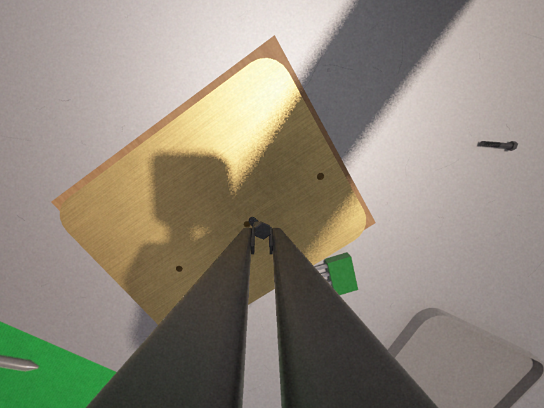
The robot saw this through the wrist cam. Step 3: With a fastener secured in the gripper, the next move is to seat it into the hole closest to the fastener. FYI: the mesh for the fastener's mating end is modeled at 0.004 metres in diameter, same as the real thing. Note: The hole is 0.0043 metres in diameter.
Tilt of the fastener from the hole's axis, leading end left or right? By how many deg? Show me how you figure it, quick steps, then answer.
Leading end at (252, 220)
20 mm back along its center line: (259, 228)
If it were straight, that would be at (253, 233)
The difference has a component of 6.9 px right
At about 2.36 px/mm, that's 6.9 / 2.36 = 2.9 mm
Its back end leans asin(2.9 / 20) = 8° that way, so its leading end points left
So: Left, 8°
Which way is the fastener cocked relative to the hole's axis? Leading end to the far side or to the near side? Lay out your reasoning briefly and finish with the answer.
Leading end at (252, 220)
20 mm back along its center line: (259, 228)
If it were straight, that would be at (253, 233)
The difference has a component of 5.1 px to the near side
At about 2.24 px/mm, that's 5.1 / 2.24 = 2.3 mm
Its back end leans asin(2.3 / 20) = 7° that way, so its leading end points to the far side
So: Far side
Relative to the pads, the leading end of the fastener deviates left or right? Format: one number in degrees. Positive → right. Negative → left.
-12
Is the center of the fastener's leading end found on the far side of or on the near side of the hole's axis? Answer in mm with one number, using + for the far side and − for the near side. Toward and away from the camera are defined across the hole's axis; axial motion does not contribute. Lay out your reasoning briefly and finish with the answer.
Leading end at (252, 220), hole at (247, 224)
Gap along the axis ≈ 29.1 mm
Pushed straight in, it lands at (250, 206)
Its miss has a component of 17.4 px to the near side
Scale that way ≈ 1.59 px/mm
Offset = 17.4 / 1.59 = 10.9 mm
So: -10.9
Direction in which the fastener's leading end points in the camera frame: [-0.20, -0.19, 0.96]
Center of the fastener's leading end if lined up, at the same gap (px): (247, 241)
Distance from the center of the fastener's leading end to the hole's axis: 11.3 mm
